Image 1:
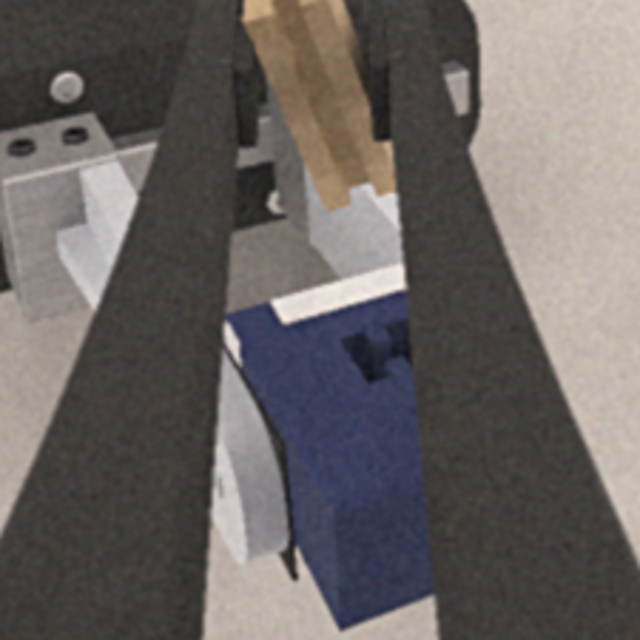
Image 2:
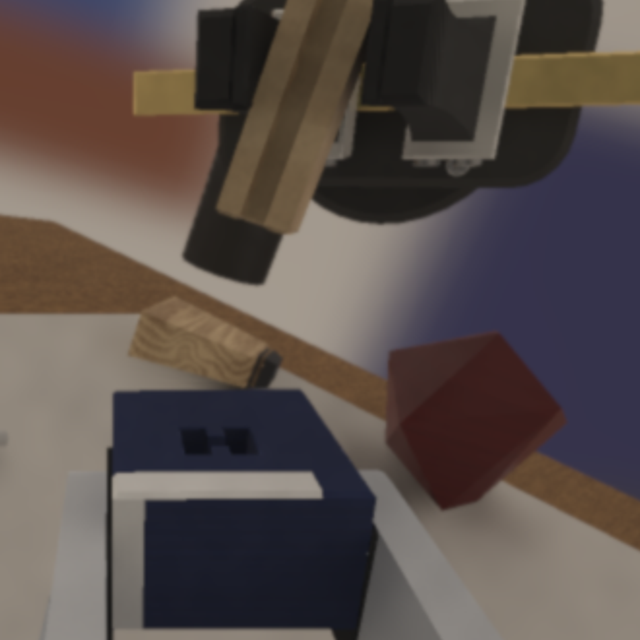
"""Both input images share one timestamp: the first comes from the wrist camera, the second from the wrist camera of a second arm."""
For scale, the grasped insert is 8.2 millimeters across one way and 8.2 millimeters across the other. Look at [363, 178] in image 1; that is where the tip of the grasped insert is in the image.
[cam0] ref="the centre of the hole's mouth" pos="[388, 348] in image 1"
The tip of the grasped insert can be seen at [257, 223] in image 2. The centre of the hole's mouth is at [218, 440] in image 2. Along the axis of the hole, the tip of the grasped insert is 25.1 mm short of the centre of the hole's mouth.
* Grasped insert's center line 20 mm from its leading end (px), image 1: [301, 27]
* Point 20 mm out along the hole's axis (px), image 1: [384, 203]
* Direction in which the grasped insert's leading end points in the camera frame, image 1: [0.26, 0.79, 0.56]
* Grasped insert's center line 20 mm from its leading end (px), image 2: [331, 21]
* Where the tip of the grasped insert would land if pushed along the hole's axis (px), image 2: [241, 434]
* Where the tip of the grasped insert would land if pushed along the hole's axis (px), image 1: [369, 366]
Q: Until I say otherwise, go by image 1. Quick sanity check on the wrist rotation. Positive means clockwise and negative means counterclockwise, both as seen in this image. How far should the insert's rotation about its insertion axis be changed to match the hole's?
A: -21°
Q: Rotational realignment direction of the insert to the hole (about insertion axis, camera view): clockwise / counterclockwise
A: counterclockwise
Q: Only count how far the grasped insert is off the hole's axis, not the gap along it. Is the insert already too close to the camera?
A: Yes
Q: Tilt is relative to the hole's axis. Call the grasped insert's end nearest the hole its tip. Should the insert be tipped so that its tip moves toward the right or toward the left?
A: Its tip should move toward the left.
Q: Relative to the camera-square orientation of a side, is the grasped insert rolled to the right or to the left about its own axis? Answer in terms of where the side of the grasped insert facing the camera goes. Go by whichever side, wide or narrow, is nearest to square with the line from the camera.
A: Left
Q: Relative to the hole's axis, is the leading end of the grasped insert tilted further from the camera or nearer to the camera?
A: Further
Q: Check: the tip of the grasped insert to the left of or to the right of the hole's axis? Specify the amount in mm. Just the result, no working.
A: Left, 2.2 mm
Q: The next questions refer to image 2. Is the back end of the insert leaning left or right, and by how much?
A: Right, 17°
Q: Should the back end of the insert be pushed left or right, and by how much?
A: Left, 17°
